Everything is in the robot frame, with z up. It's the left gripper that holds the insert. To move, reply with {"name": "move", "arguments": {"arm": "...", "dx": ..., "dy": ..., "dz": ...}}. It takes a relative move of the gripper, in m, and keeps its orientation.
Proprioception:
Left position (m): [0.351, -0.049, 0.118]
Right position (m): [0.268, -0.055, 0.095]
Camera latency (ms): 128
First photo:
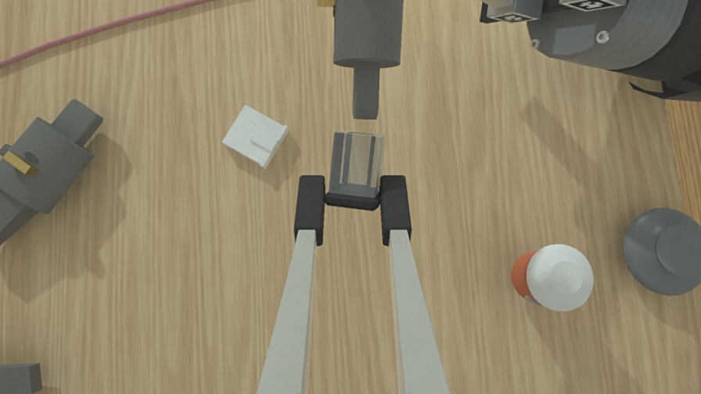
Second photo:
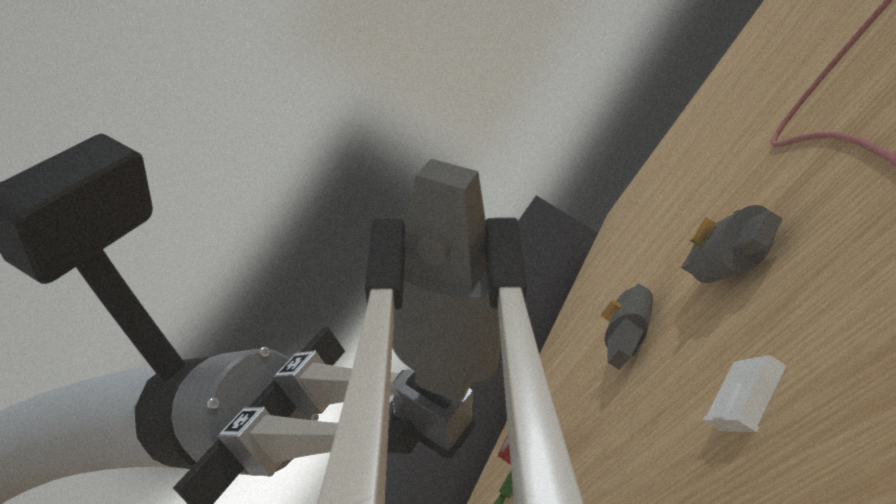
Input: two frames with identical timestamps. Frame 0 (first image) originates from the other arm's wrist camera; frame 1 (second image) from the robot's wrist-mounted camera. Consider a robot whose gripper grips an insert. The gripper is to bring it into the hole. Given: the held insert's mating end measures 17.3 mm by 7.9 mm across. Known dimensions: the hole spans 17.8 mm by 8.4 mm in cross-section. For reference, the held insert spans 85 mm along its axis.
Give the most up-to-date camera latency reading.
128 ms
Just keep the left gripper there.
{"name": "move", "arguments": {"arm": "left", "dx": 0.000, "dy": 0.000, "dz": 0.000}}
